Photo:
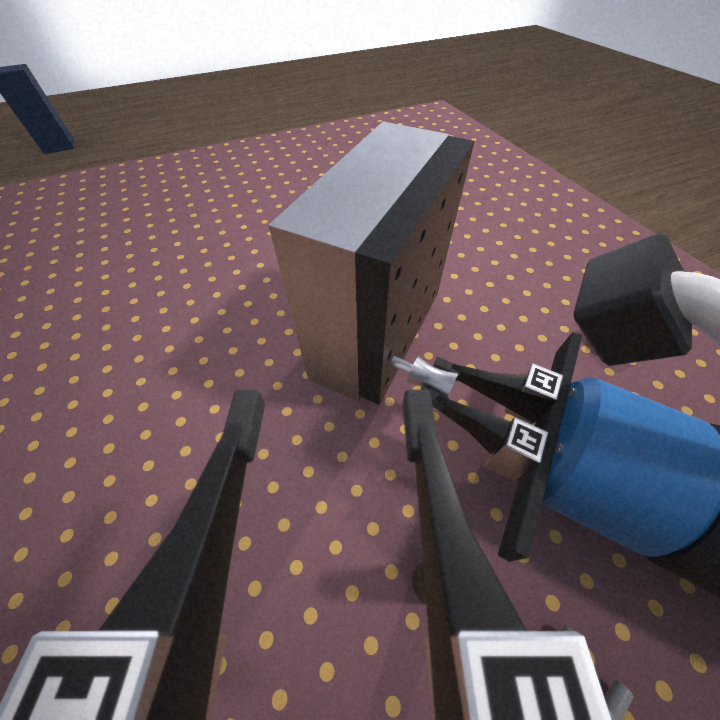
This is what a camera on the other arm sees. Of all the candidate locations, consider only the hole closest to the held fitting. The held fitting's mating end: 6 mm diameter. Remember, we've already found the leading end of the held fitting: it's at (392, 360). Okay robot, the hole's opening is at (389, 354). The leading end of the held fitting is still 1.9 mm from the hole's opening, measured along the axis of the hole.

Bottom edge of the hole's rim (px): (387, 360)
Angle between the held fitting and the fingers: 2°
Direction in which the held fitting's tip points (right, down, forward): [-0.88, -0.40, 0.25]
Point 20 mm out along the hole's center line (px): (421, 367)
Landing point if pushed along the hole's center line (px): (389, 359)

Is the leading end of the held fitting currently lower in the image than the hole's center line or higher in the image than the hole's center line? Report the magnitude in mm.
Lower, 3 mm

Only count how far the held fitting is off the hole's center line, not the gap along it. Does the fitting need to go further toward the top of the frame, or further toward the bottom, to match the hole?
Further toward the top

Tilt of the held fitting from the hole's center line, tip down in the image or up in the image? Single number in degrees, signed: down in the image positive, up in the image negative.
-2

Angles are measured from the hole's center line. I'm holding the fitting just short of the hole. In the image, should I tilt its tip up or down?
Down

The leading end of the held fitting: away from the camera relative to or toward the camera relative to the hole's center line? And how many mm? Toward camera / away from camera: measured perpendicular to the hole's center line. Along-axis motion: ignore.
Hard to tell from this view: probably between 7 mm toward and 7 mm away. I'd look again from closer, or from another side.

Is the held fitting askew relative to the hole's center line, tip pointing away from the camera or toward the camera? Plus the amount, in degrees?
Toward, 1°
